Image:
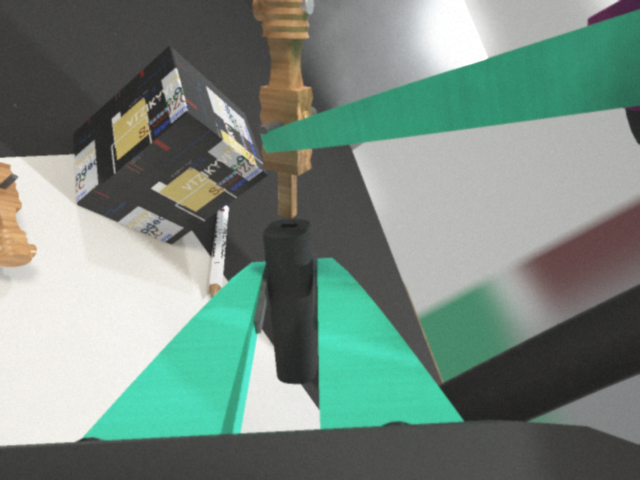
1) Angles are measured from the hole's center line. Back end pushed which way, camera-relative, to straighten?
Away from the camera.
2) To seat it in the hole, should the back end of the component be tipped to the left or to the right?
left
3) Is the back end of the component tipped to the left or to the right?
right
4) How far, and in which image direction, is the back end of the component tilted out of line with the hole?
3.4° to the right
